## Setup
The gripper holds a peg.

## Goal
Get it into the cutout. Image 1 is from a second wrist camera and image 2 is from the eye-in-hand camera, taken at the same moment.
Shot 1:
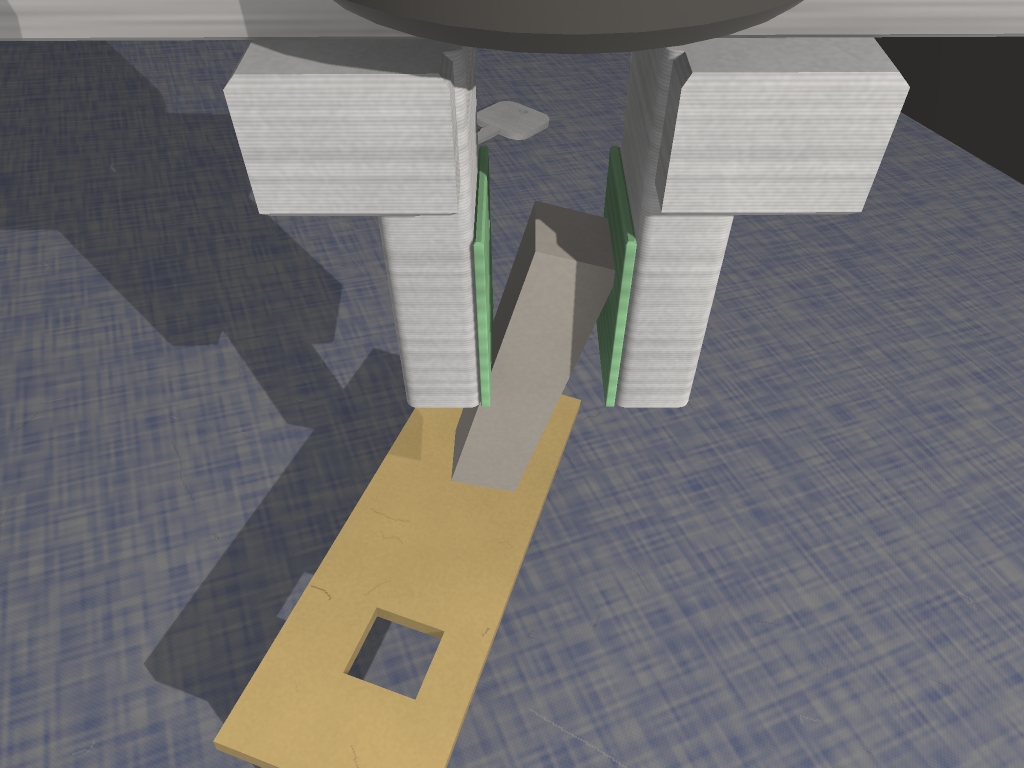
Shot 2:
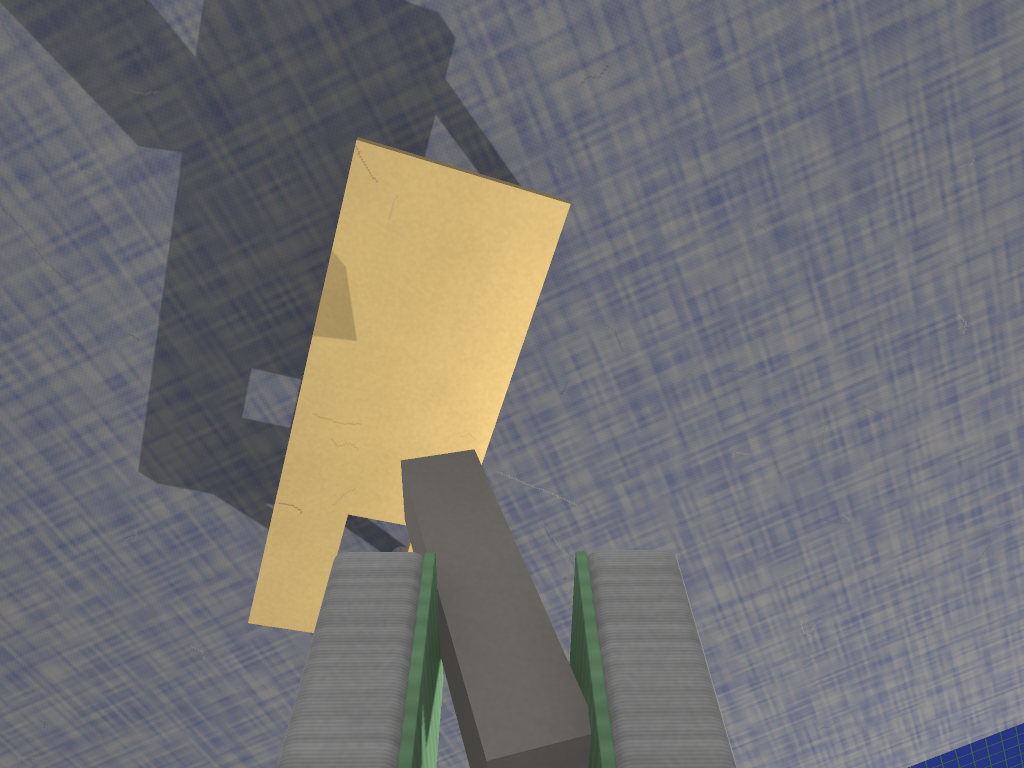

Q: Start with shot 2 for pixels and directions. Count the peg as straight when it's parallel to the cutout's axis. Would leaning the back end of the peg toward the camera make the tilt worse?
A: No
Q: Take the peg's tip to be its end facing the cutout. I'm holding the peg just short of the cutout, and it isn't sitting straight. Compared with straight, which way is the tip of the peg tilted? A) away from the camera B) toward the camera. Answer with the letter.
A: B
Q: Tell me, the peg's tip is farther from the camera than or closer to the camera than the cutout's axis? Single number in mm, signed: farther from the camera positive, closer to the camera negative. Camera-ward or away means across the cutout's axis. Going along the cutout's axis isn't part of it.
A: -28.2
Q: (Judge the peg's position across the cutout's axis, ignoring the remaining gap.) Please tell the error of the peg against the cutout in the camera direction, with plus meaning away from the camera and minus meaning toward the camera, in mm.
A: -28.2 mm
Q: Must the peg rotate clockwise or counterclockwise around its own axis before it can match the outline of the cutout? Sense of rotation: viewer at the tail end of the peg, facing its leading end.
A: clockwise
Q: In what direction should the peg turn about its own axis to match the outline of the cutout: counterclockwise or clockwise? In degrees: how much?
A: 18° clockwise
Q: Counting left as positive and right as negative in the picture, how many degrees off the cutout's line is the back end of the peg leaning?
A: -10°
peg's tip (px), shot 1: (484, 460)
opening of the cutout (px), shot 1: (395, 651)
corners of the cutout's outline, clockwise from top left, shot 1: (376, 607), (444, 631), (415, 699), (342, 672)
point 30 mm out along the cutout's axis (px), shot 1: (393, 552)
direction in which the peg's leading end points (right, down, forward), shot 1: [-0.26, 0.66, 0.70]
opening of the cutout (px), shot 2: (374, 548)
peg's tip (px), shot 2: (439, 485)
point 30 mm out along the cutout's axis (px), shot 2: (365, 663)
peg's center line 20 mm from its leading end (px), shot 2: (468, 570)
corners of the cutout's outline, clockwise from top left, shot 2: (348, 514), (415, 527), (399, 579), (333, 568)
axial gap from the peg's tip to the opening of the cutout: 20.8 mm
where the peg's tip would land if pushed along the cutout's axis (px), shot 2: (436, 422)
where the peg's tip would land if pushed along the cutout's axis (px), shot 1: (476, 528)
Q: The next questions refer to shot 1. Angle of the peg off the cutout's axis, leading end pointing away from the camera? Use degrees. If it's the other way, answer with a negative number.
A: 4
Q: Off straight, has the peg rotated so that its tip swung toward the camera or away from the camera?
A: Away from the camera
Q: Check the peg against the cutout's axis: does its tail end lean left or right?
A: right
